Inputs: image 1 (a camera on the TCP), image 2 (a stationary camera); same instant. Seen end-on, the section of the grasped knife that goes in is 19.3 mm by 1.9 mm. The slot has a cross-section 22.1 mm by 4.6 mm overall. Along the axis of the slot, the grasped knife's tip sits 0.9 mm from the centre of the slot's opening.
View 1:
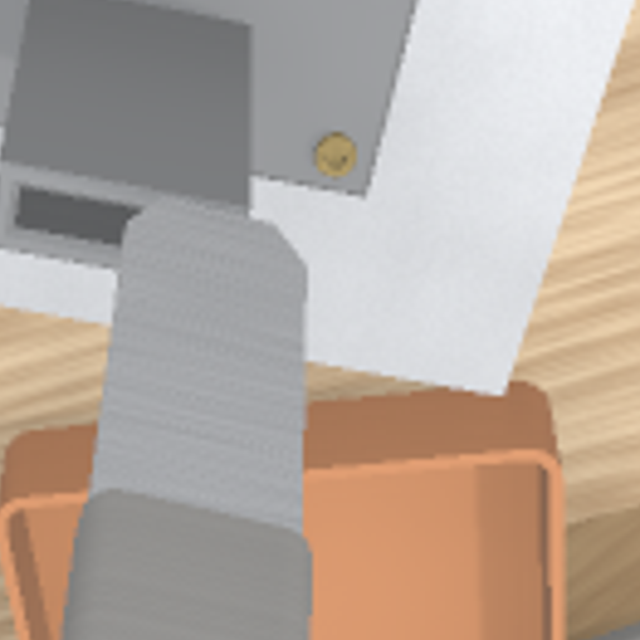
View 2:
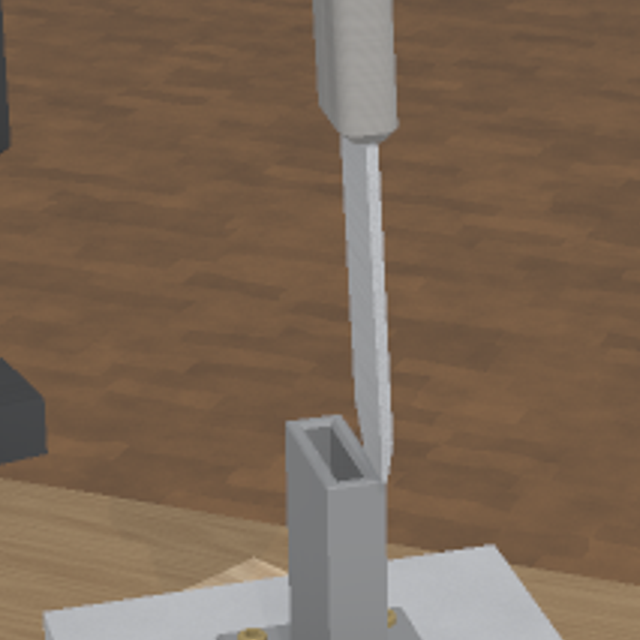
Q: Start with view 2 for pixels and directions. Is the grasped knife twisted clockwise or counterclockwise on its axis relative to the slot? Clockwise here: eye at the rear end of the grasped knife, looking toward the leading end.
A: clockwise
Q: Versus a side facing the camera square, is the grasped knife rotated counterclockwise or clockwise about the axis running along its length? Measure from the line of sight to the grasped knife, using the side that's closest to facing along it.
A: counterclockwise
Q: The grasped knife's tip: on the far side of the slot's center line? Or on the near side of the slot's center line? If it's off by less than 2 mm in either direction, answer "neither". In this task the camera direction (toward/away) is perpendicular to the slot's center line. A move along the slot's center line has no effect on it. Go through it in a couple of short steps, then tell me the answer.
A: View 2: leading end at (376, 466), slot at (334, 449)
View 1: leading end at (218, 214), slot at (117, 229)
Let g be the gap along the axis, d the offset away from view 2's camera, and s the offset to the right in view 2
s ≈ 6.8 mm
In view 2 it looks -2.9 mm out along the axis: 0.9 g + 0.43 d = -2.9
In view 1 it looks 10.5 mm across the axis (right is positive): -0.95 d + 0.33 s = 10.5
Solving: g = 0.9 mm, d = -8.7 mm
Answer: near side
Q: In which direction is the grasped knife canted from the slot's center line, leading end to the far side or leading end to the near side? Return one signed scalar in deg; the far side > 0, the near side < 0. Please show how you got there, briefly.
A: If it were straight, the grasped knife would be seen about 64° from end-on
It's seen about 65° from end-on
Its rear end leans 65 - 64 = 1° to the far side, so its leading end points to the near side
Answer: -1
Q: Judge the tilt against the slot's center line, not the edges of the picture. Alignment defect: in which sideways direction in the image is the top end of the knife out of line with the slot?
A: Left
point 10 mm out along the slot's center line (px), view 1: (112, 274)
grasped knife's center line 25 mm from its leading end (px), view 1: (208, 338)
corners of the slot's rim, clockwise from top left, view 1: (19, 190), (221, 228), (213, 267), (13, 230)
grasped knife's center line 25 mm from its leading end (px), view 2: (368, 324)
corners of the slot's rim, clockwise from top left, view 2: (303, 424), (330, 421), (365, 475), (338, 479)
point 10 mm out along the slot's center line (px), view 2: (333, 394)
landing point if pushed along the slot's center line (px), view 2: (376, 471)
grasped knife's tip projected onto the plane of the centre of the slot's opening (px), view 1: (218, 209)
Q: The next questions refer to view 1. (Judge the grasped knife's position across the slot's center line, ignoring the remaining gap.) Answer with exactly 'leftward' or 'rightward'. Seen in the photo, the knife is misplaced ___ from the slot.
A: rightward
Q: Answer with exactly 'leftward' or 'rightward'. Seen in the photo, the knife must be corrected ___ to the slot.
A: leftward
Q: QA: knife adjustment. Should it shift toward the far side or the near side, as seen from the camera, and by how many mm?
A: Far side, 3.0 mm
